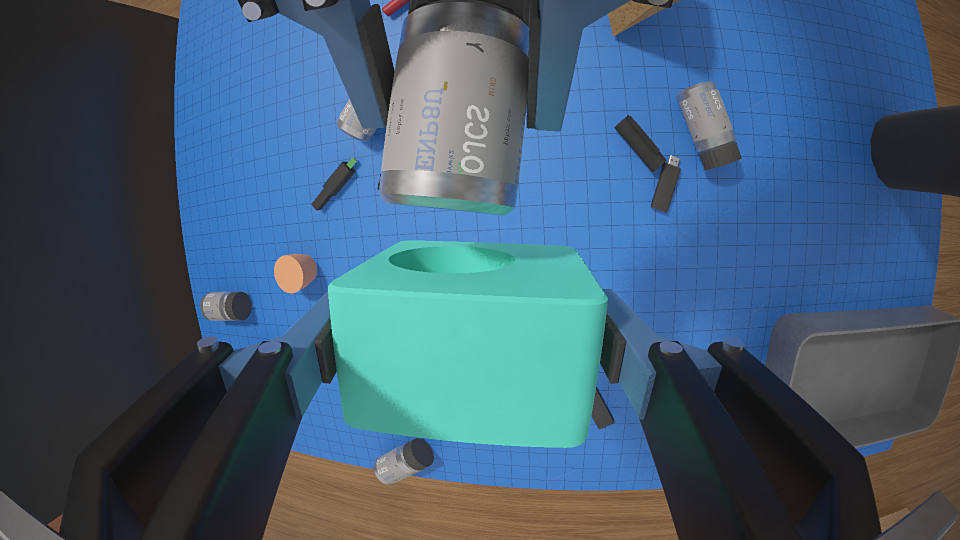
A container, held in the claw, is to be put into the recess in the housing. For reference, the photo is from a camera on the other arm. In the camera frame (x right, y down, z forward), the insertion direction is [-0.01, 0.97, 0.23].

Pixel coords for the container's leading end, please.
(446, 209)
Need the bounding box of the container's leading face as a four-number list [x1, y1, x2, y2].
[386, 203, 505, 215]
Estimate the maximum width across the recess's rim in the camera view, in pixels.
126
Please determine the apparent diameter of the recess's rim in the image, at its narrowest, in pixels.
27
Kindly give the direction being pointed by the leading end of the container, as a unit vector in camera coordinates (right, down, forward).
[-0.11, 0.99, 0.13]
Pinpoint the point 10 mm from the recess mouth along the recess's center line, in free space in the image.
(452, 219)
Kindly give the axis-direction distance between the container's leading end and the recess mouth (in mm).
13.5
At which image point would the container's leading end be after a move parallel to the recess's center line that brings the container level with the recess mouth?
(446, 265)
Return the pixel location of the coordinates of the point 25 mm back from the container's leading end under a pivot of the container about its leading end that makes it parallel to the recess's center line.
(447, 102)
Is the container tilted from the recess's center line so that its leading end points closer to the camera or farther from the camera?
Closer
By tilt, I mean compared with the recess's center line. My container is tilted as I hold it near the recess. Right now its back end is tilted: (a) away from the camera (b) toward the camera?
a
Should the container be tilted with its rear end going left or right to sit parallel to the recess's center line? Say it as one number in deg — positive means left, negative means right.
6
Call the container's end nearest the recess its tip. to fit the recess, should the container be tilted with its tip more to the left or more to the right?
right
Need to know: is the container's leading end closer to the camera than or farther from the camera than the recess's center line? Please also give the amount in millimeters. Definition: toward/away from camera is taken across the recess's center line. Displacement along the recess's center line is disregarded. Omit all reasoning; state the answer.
8.8 mm closer
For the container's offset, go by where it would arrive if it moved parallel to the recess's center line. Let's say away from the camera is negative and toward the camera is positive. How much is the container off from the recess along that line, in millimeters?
+8.8 mm
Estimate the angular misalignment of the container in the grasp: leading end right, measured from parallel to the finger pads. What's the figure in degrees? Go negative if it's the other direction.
-3
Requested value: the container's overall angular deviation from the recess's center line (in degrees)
8
